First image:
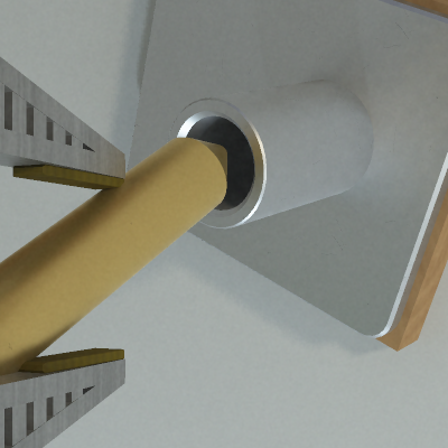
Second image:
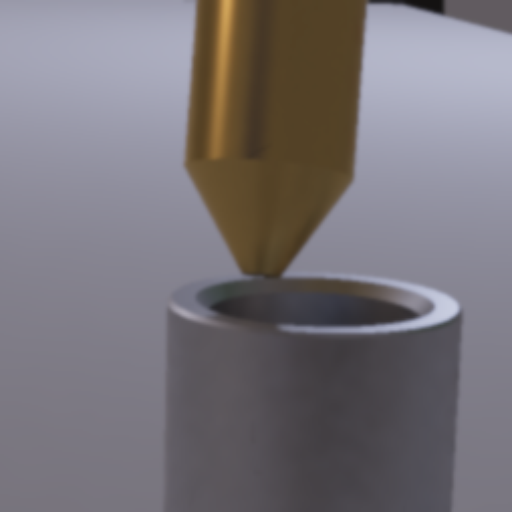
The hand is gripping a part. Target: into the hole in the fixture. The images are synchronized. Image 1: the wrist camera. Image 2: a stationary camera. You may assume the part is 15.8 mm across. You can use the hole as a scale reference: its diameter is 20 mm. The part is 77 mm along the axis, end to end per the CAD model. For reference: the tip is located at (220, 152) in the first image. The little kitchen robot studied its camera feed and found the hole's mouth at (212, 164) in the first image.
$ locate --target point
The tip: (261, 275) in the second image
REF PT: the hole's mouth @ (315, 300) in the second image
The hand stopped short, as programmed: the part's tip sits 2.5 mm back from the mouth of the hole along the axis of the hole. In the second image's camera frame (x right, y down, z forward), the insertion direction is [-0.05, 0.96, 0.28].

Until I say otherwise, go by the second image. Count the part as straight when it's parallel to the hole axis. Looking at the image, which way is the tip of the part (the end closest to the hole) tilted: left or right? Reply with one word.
left
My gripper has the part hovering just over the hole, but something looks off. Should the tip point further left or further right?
Further right.
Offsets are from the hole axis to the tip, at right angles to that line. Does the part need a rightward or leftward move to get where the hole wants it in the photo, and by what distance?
Rightward, 5.1 mm
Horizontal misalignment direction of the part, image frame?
left
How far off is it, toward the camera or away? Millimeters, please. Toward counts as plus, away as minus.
+1.4 mm
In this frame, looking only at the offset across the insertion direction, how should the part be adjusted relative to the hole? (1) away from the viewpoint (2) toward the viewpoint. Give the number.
1
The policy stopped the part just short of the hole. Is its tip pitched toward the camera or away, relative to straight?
Its tip is pitched toward the camera.
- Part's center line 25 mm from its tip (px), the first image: (145, 211)
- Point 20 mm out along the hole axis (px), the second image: (323, 84)
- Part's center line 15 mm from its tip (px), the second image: (273, 113)
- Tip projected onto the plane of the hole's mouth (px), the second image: (260, 302)
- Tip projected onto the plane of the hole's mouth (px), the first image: (228, 151)
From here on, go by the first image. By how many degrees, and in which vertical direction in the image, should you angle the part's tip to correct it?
17° down
